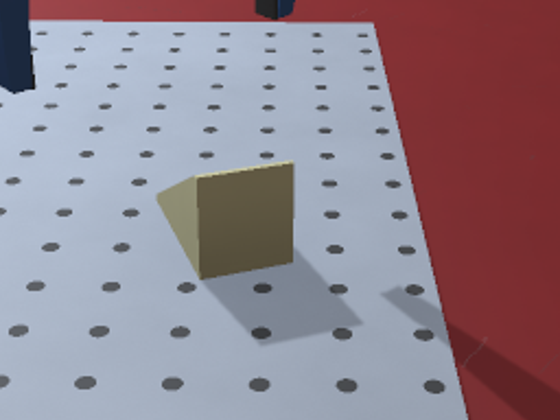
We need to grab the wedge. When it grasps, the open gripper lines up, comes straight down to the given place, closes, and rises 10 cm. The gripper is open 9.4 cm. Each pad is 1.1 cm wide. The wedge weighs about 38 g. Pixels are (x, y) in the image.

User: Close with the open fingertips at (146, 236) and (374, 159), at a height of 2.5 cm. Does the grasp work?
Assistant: Yes.
